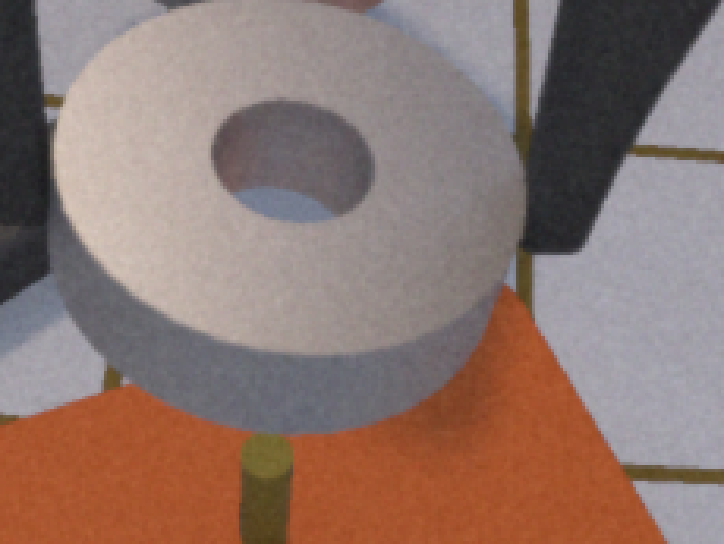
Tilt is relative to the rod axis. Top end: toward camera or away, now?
away

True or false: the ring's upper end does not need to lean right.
true

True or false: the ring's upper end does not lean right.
false

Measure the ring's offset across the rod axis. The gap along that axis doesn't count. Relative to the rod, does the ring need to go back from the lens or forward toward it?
Forward toward the lens, 1 mm.

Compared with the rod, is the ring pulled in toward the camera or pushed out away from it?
Pushed out
